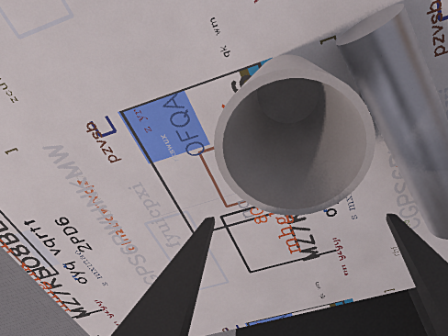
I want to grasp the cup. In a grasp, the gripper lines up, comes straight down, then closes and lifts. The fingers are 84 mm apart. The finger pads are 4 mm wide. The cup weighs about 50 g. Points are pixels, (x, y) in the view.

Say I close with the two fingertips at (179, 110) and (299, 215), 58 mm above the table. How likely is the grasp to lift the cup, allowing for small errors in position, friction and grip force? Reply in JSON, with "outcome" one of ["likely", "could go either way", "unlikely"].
{"outcome": "unlikely"}
